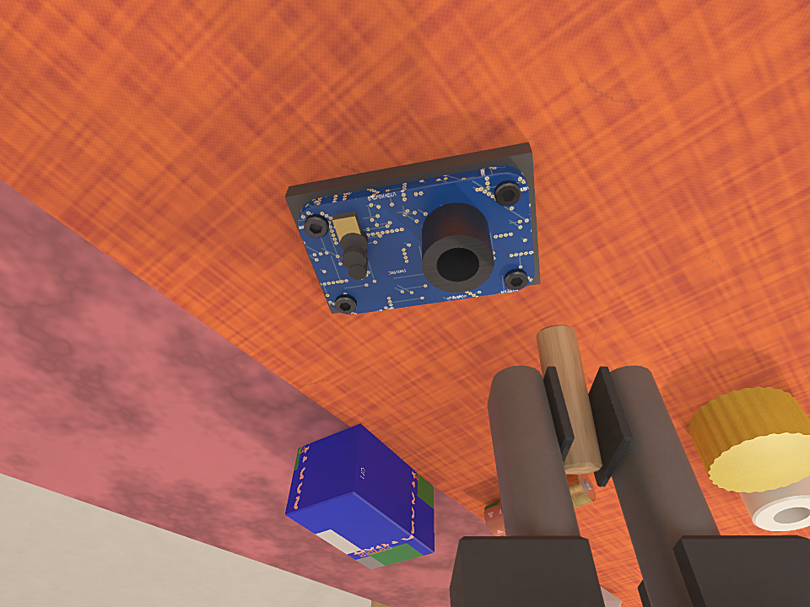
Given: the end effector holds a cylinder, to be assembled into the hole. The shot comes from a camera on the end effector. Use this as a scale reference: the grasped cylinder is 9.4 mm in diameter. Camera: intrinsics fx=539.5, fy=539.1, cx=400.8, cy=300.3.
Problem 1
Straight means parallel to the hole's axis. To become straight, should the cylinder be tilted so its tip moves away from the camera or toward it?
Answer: It should be tilted so its tip moves away from the camera.
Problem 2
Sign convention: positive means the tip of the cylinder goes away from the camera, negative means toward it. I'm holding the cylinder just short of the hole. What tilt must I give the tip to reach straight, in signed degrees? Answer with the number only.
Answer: 21
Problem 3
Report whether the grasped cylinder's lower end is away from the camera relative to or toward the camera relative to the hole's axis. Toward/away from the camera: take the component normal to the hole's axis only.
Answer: Away
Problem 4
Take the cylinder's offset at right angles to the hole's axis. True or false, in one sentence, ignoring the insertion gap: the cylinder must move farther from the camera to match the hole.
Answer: False, it must not move farther from the camera.
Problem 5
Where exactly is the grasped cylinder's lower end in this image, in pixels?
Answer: (555, 331)
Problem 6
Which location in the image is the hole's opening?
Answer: (457, 265)
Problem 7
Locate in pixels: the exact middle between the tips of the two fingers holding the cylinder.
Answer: (567, 392)
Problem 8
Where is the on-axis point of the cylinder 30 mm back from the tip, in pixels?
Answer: (577, 457)
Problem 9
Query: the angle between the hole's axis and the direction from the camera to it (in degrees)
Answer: 37°
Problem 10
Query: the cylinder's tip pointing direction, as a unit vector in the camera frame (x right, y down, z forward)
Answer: [-0.03, -0.88, 0.47]
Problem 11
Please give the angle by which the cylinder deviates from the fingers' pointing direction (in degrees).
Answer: 17°
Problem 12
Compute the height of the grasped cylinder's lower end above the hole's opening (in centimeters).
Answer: 1.26 cm
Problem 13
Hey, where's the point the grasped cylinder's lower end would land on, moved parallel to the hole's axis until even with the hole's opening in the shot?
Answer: (546, 297)
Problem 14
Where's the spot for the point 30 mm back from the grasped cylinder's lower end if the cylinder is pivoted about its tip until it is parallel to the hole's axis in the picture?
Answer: (582, 435)
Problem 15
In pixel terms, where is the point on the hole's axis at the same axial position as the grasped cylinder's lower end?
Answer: (460, 298)
